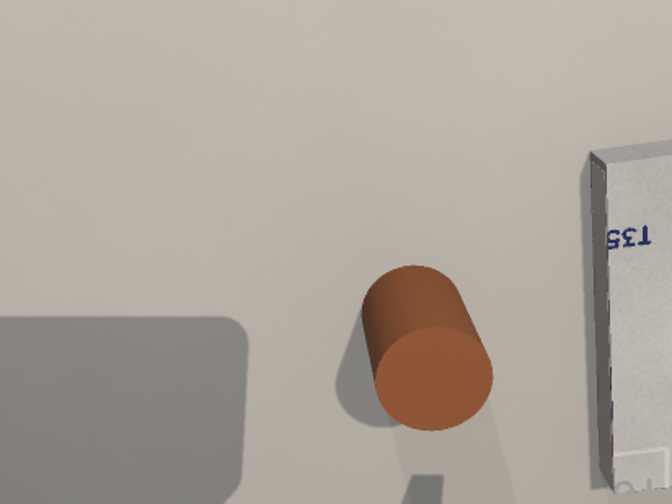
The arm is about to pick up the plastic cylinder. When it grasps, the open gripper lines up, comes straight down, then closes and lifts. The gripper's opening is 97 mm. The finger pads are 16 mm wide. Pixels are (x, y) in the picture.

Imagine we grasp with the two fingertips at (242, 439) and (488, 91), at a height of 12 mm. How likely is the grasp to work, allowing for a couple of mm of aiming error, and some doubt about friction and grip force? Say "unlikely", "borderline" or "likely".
unlikely
